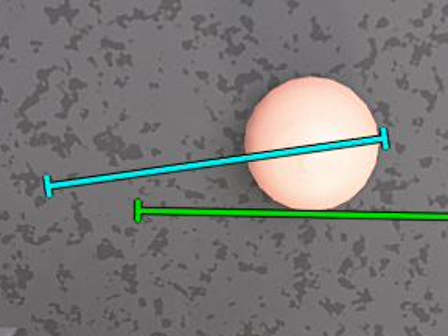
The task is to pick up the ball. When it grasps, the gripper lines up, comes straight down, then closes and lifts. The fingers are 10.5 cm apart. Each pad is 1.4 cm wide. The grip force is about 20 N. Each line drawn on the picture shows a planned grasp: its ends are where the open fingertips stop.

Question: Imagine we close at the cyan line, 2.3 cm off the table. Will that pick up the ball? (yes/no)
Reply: yes
